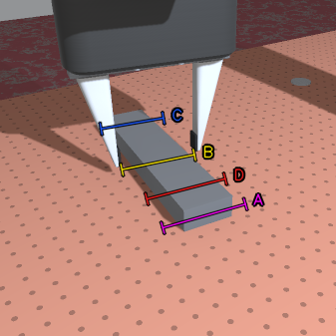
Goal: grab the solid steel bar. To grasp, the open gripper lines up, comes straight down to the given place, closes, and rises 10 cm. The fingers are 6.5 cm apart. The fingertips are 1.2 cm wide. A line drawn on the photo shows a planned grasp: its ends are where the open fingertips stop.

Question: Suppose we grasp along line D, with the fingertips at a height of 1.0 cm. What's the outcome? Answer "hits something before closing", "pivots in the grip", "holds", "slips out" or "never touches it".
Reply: pivots in the grip
